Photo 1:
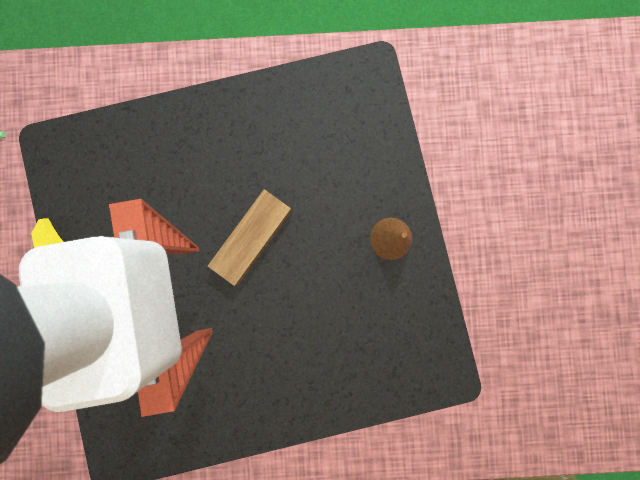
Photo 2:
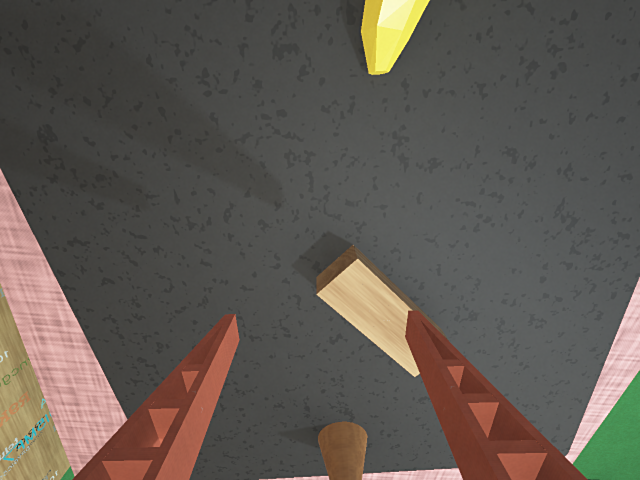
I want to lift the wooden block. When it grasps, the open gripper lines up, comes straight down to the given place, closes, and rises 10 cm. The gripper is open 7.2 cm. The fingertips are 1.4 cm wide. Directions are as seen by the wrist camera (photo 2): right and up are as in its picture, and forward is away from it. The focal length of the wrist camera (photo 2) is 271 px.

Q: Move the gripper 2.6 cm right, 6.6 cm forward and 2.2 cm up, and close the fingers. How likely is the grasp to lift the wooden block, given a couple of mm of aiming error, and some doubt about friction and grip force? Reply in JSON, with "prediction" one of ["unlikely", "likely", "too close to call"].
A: {"prediction": "unlikely"}
